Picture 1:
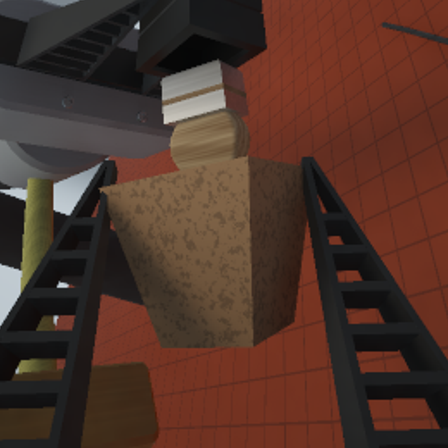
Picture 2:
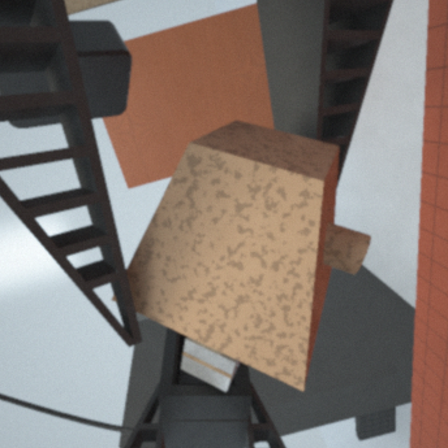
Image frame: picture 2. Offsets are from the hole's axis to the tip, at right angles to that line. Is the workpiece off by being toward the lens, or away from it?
Toward the lens, 3.9 mm.
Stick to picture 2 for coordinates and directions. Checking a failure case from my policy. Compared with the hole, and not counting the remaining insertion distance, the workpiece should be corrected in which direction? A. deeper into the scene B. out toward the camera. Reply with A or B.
A
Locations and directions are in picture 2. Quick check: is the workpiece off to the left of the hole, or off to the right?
It's off to the right.
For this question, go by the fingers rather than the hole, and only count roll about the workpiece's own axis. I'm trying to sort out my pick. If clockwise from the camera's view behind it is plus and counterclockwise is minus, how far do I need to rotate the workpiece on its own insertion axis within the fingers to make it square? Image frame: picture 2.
31°
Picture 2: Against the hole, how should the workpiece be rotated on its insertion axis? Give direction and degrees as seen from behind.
Anticlockwise 25°
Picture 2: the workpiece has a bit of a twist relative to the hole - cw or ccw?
cw
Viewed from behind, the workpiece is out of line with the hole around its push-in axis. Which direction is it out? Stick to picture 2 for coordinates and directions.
Clockwise
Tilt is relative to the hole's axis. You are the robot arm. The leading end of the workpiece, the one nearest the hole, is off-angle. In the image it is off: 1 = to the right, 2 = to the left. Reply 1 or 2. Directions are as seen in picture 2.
2
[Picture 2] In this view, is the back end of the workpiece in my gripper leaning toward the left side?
No
